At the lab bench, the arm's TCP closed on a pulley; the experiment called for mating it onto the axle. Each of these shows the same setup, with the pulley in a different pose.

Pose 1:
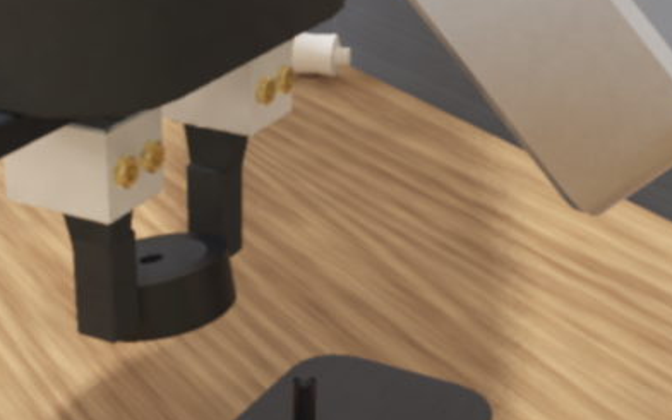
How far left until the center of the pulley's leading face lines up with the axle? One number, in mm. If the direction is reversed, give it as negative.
-28
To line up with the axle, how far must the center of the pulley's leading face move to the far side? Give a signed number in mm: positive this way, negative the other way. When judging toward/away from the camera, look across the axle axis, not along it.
-21
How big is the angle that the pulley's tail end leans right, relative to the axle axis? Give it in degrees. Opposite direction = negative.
-10
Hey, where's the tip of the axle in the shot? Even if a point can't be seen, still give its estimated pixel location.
[304, 376]
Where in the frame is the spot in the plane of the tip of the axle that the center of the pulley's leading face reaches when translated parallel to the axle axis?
[163, 326]

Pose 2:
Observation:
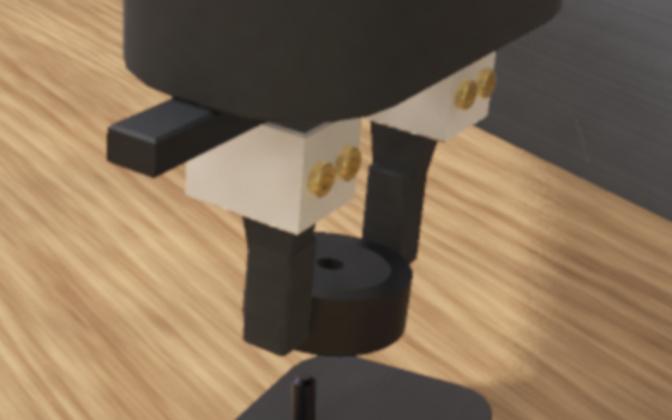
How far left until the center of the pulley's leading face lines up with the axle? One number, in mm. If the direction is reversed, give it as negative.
3
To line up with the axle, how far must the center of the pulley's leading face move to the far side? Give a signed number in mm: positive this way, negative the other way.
-2
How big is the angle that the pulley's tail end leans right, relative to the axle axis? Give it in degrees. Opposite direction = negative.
5
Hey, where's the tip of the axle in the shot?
[304, 376]
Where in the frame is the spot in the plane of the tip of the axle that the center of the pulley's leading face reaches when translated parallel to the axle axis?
[322, 372]

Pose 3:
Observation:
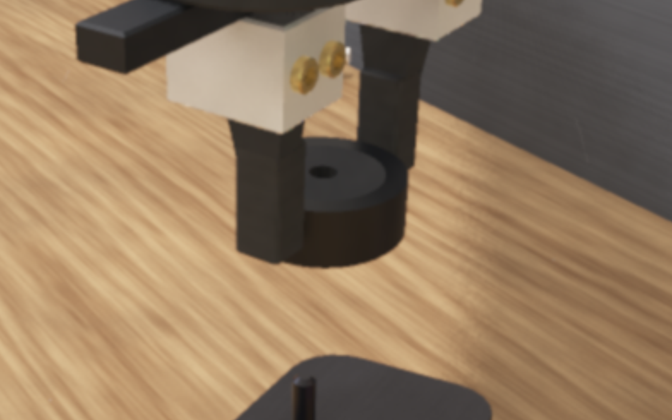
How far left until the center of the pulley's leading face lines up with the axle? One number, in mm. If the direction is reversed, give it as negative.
3
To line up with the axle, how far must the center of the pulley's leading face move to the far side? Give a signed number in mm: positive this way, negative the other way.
-3
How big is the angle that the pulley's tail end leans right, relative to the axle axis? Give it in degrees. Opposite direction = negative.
1
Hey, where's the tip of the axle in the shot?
[304, 376]
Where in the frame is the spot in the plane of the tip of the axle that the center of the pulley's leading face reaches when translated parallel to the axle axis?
[318, 367]

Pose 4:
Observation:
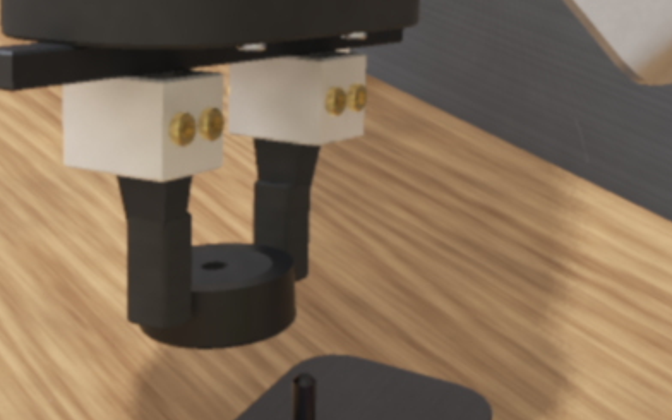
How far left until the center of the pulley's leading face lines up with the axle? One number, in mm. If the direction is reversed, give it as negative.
-17
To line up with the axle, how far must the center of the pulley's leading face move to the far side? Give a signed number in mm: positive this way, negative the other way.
-12
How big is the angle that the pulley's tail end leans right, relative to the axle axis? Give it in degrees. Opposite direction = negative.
-3
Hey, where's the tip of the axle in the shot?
[304, 376]
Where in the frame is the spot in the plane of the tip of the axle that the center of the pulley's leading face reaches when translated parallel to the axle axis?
[218, 346]

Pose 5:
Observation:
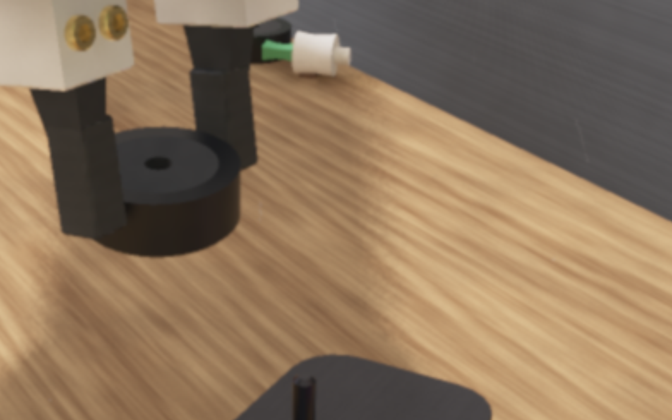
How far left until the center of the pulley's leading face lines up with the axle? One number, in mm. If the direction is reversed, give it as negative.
-27
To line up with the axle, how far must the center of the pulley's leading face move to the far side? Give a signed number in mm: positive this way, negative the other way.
-14
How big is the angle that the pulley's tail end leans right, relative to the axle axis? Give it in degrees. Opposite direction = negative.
1
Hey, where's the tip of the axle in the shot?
[304, 376]
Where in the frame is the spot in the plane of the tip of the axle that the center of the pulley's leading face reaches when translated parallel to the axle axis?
[163, 340]

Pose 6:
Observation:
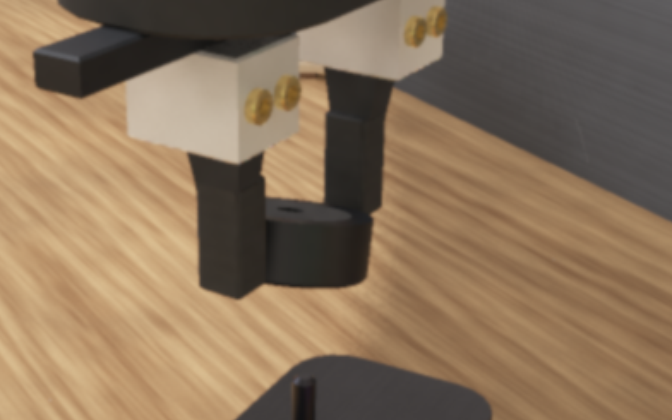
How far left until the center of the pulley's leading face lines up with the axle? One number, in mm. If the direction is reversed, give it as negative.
-4
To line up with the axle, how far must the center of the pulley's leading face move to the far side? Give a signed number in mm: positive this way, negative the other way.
-3
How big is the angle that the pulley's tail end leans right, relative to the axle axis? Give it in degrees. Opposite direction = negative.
5
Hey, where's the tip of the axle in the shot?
[304, 376]
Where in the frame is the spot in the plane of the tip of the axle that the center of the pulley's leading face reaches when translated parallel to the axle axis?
[283, 368]
